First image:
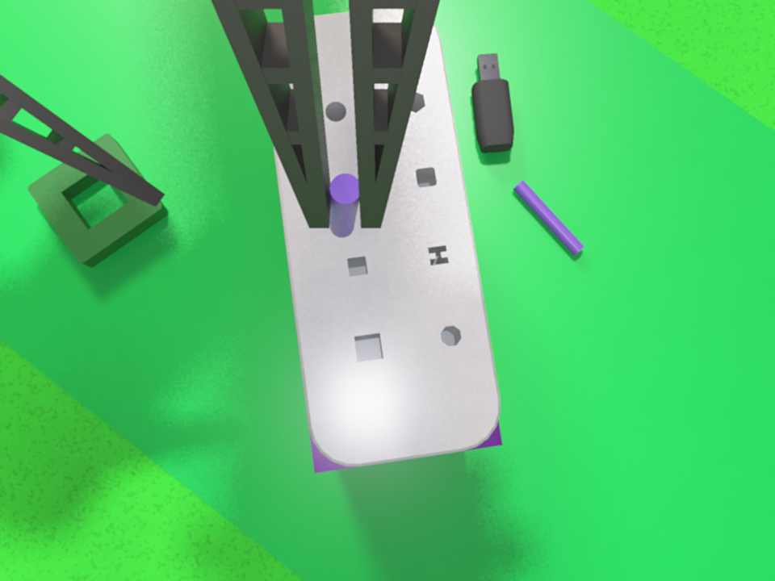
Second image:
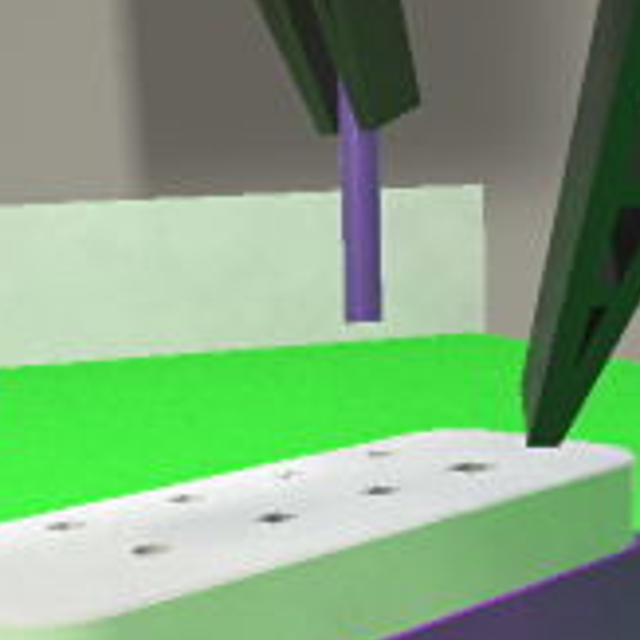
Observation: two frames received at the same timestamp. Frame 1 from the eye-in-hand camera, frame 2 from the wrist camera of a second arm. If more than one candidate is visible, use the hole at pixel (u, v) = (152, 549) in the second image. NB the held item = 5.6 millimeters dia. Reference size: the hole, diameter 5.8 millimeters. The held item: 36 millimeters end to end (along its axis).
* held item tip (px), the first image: (341, 225)
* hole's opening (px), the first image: (335, 111)
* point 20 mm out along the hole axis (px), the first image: (332, 79)
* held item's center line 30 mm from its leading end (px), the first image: (344, 196)
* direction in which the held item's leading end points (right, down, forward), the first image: [-0.08, 0.09, 0.99]
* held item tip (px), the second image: (363, 322)
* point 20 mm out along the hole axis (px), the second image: (139, 399)
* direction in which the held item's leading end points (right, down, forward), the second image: [0.03, 0.98, 0.19]
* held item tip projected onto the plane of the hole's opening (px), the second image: (370, 498)
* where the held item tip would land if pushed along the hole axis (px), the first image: (345, 249)
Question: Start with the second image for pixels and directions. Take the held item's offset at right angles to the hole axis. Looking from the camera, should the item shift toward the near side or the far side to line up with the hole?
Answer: Near side
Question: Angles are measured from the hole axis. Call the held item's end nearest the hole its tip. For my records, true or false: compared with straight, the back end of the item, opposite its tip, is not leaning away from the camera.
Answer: False
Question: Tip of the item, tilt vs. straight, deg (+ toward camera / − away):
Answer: 4°
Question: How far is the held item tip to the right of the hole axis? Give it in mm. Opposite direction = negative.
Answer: 31.2
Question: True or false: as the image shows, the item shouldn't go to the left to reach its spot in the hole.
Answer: False
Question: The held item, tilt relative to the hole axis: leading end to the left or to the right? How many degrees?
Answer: left, 1 degree
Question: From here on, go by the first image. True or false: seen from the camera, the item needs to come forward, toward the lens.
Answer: False
